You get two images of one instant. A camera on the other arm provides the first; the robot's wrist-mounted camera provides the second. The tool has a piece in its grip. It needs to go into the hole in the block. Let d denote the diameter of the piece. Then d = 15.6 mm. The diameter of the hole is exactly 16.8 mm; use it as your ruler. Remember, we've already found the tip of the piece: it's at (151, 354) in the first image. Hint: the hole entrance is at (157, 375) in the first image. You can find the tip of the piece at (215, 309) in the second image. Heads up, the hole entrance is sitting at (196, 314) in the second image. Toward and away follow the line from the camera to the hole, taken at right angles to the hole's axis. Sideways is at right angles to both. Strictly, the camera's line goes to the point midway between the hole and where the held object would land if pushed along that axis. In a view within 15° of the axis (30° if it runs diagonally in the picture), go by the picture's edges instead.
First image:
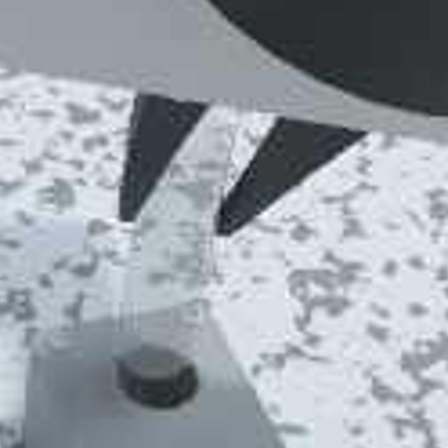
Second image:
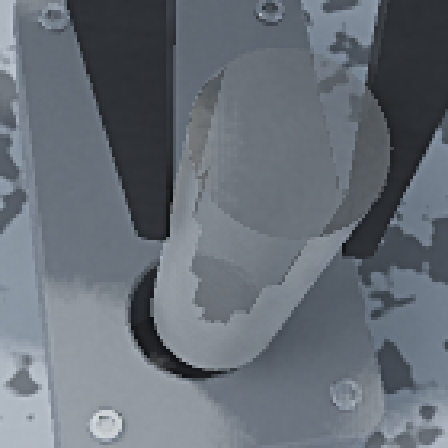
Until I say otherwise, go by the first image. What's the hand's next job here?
Tilt the piece's tail end 5° toward the camera, pivoting on its lower end. Shift the piece 2 mm right. Then push it straight in.
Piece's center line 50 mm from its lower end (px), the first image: (190, 141)
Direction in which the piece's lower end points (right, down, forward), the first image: [-0.12, 0.86, 0.49]
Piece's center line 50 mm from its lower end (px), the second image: (284, 157)
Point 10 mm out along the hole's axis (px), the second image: (206, 287)
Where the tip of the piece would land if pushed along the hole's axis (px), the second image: (209, 322)
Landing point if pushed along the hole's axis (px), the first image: (148, 372)
